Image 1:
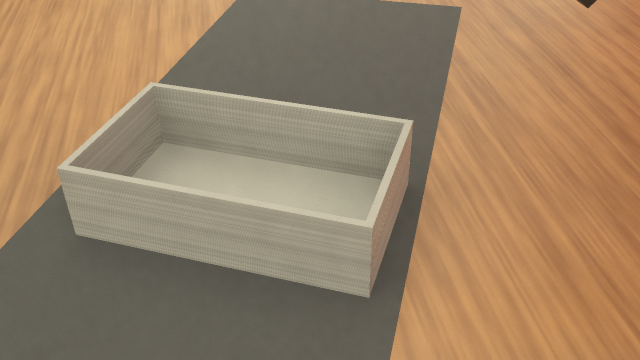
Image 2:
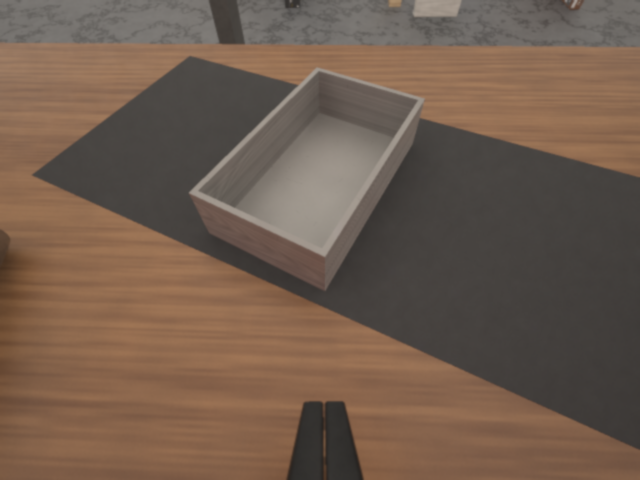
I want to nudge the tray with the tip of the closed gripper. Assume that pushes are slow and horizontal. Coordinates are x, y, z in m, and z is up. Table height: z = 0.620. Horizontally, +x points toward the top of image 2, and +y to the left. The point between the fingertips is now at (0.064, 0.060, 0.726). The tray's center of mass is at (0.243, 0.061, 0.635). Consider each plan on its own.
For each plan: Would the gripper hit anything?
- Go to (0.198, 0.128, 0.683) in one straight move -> No.
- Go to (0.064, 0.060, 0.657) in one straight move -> No.
